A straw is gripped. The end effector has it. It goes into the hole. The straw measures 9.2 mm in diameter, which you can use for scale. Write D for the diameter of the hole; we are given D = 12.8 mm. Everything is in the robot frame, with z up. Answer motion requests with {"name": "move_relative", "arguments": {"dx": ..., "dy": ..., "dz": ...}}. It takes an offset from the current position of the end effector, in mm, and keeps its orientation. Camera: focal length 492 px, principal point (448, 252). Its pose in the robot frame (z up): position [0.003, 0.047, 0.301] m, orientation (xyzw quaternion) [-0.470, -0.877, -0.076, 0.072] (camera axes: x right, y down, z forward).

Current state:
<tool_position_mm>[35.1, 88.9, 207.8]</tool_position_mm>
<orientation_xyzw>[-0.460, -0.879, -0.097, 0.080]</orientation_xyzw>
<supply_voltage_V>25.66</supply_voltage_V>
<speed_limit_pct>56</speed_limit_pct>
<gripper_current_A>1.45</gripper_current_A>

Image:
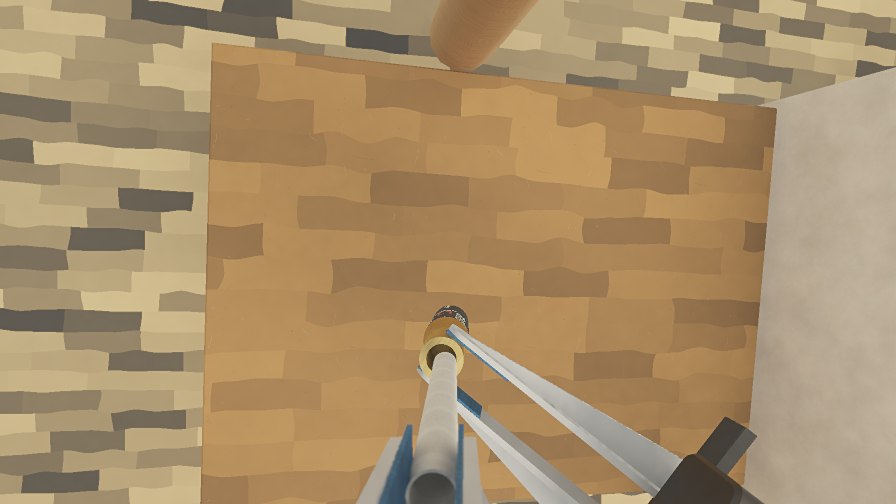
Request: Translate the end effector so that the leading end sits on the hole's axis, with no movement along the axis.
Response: {"name": "move_relative", "arguments": {"dx": 0.7, "dy": -1.6, "dz": -0.4}}
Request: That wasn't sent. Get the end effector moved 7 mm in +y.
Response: {"name": "move_relative", "arguments": {"dx": 0.0, "dy": 7.0, "dz": 0.0}}
